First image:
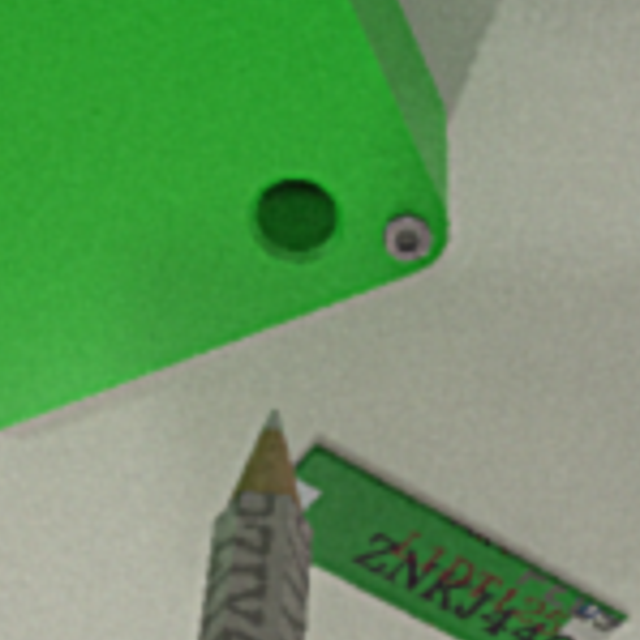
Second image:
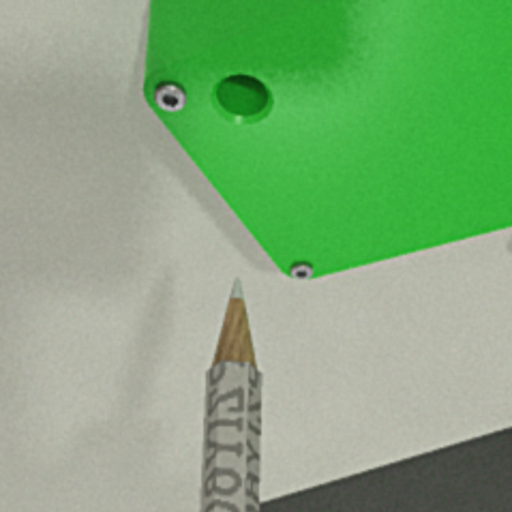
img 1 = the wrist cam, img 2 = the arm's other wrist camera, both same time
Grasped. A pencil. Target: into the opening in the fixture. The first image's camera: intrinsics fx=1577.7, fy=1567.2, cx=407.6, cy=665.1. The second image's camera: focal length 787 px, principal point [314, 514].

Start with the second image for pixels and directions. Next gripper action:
It's lined up and straight, so push it straight in.
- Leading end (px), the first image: [274, 412]
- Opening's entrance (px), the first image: [296, 220]
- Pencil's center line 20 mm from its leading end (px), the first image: [262, 538]
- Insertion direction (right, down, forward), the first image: [0.01, -0.71, 0.71]
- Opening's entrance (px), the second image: [242, 100]
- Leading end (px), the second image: [237, 279]
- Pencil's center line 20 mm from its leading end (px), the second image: [233, 382]
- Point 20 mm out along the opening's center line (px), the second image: [239, 187]
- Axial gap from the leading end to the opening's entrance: 39 mm
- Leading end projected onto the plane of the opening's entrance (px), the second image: [242, 100]
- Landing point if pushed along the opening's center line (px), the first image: [296, 219]
